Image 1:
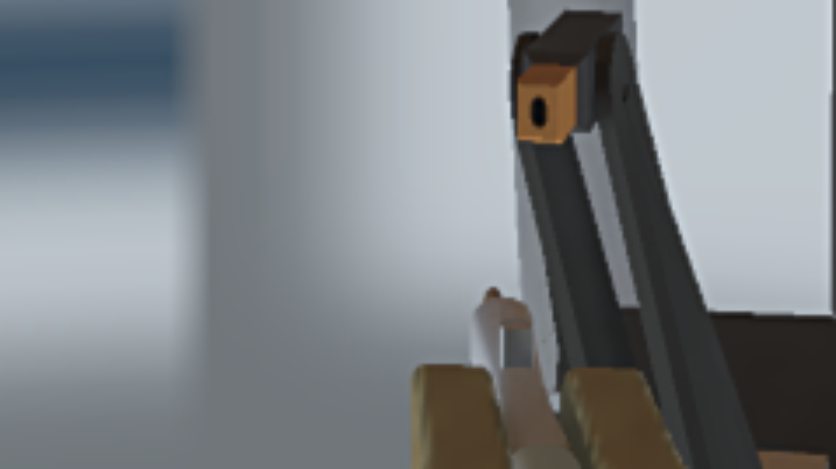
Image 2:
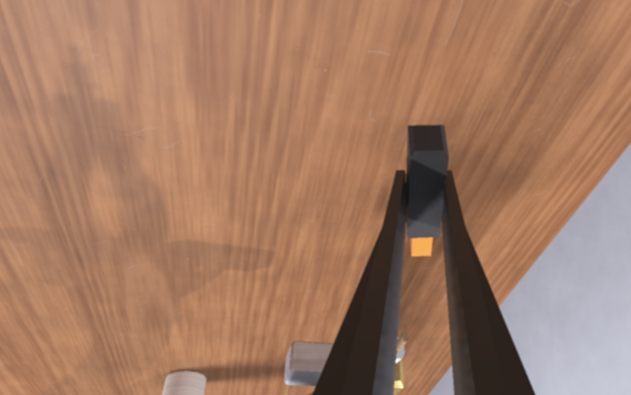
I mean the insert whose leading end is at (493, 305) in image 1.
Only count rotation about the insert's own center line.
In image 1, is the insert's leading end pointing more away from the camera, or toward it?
away
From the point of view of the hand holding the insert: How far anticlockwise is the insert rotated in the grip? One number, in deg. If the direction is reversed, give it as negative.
+2
